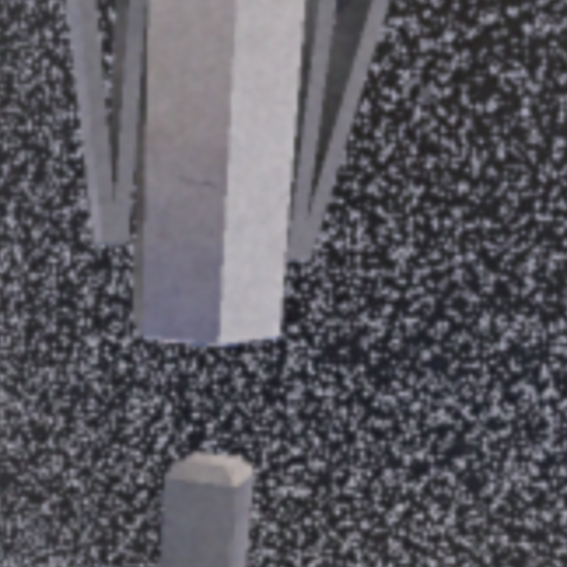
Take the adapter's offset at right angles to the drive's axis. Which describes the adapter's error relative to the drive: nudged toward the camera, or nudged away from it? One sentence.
It's nudged away from the camera.

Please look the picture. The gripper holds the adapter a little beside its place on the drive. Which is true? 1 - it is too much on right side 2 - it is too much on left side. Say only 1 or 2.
2

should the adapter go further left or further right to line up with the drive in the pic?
further right

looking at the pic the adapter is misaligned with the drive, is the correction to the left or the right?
to the right

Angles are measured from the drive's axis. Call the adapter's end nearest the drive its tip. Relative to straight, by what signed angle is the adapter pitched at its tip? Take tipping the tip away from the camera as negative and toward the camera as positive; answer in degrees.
-4°

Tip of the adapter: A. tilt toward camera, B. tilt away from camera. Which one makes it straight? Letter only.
A

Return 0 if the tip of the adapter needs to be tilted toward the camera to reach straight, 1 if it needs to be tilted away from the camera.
0
